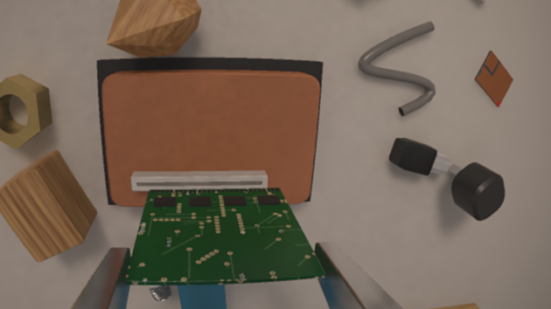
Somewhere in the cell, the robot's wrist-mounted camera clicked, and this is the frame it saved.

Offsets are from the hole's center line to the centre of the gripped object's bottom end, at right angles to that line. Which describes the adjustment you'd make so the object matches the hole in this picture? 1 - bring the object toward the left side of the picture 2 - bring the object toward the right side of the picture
1
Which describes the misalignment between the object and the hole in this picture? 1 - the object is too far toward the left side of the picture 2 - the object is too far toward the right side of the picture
2
